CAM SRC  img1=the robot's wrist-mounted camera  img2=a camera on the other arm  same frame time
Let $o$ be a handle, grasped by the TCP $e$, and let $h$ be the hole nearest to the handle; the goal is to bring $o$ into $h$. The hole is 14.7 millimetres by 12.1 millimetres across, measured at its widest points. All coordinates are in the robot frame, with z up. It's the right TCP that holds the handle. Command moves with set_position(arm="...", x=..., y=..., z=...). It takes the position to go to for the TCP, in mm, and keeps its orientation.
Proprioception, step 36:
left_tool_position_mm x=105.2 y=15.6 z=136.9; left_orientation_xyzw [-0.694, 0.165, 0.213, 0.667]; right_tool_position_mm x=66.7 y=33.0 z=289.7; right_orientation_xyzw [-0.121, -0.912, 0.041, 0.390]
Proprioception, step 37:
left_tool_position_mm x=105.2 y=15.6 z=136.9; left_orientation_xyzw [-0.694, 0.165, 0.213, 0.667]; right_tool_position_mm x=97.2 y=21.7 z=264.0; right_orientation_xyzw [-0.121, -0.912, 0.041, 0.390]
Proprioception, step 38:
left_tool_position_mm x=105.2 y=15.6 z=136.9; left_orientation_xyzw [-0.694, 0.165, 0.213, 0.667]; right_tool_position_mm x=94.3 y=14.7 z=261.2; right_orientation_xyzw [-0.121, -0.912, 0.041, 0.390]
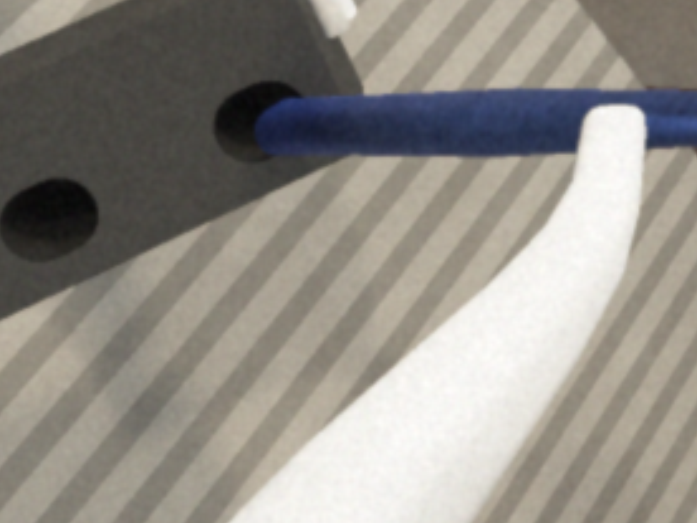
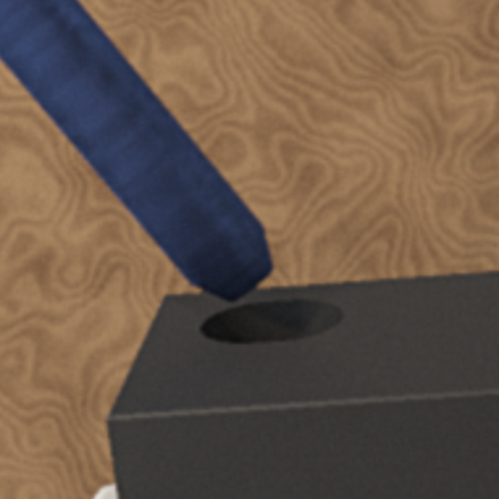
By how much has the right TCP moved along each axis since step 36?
x=27.6 y=-18.3 z=-28.5
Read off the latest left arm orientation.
[-0.694, 0.165, 0.213, 0.667]
